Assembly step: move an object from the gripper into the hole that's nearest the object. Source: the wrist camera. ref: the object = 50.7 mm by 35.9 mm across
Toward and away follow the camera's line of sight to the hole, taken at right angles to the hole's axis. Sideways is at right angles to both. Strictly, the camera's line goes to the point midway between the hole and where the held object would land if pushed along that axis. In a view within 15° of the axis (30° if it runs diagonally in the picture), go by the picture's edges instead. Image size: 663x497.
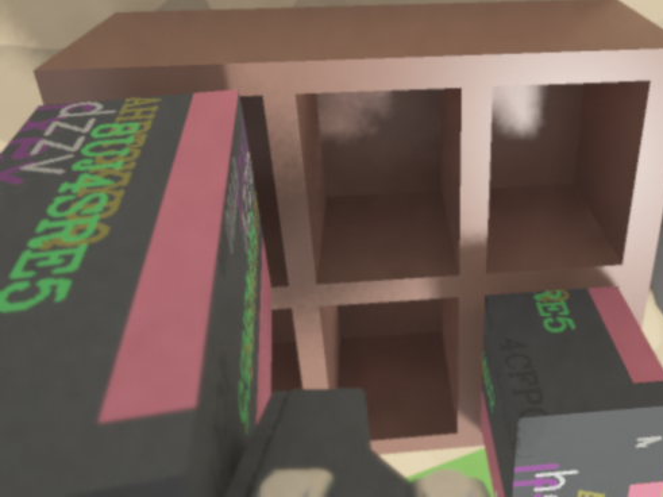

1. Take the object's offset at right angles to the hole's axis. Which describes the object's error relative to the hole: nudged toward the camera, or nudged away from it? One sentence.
It's nudged toward the camera.
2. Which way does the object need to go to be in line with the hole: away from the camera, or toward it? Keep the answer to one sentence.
It needs to go away from the camera.
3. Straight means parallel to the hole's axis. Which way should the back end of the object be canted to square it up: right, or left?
It should be canted left.
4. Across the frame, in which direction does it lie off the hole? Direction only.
left
